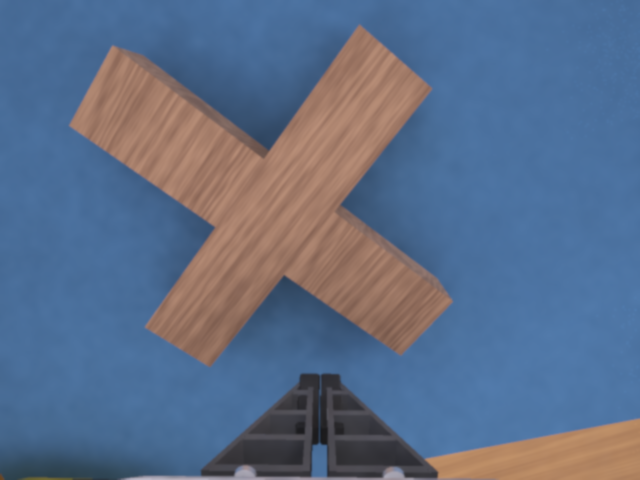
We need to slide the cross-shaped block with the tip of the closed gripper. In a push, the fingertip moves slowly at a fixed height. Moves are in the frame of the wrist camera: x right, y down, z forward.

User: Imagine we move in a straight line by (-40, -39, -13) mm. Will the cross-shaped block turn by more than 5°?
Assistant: Yes.
